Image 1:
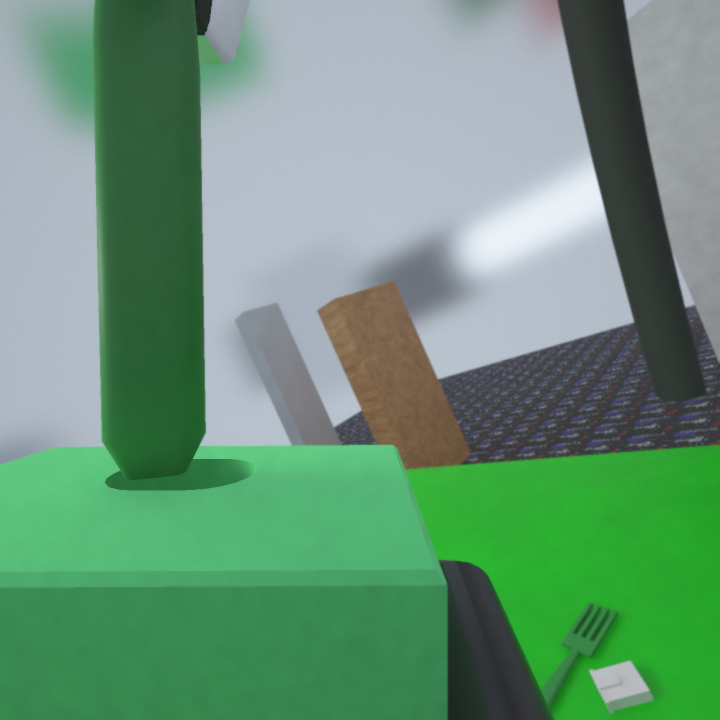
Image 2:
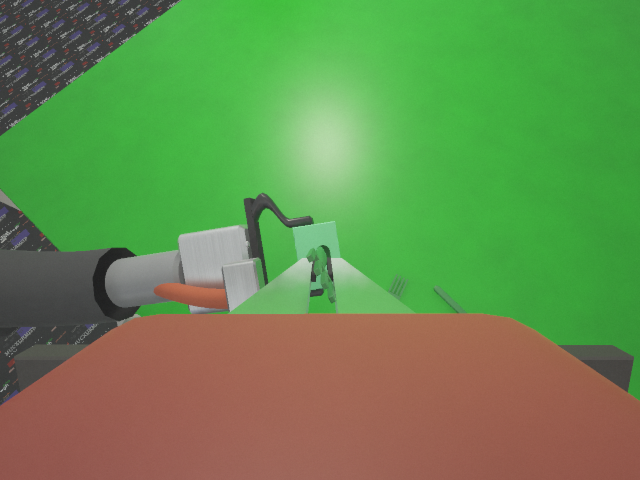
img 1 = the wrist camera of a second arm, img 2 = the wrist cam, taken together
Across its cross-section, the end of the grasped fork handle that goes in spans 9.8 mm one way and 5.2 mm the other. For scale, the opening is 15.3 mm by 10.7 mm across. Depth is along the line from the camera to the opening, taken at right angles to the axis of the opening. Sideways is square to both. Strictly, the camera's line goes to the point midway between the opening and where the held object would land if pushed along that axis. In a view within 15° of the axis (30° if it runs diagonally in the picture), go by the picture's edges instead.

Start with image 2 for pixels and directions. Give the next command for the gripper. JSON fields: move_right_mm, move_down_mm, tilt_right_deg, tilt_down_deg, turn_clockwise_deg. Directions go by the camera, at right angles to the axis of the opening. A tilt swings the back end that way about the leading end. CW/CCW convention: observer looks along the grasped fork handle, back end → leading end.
{"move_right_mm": 1.5, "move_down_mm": 2.2, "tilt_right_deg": 0, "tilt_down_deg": 0, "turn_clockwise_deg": 19}
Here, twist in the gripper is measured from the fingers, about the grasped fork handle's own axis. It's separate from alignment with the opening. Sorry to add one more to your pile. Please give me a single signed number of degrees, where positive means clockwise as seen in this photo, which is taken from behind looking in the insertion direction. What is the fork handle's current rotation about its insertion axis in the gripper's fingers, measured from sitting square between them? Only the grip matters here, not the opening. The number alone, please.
-28
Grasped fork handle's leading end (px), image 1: (157, 473)
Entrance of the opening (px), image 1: (184, 472)
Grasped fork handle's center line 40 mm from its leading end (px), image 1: (149, 89)
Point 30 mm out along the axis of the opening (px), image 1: (179, 194)
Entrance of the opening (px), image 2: (323, 255)
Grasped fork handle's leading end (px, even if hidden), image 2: (321, 252)
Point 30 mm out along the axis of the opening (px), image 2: (323, 259)
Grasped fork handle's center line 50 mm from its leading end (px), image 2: (321, 258)
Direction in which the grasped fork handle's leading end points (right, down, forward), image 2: [0.01, -0.03, 1.00]
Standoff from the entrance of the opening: 0.3 mm
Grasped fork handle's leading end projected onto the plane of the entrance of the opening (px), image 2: (321, 252)
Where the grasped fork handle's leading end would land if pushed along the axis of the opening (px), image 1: (157, 476)
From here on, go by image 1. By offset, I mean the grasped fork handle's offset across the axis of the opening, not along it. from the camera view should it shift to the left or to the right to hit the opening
to the right
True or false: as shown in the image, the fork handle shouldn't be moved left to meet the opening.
True
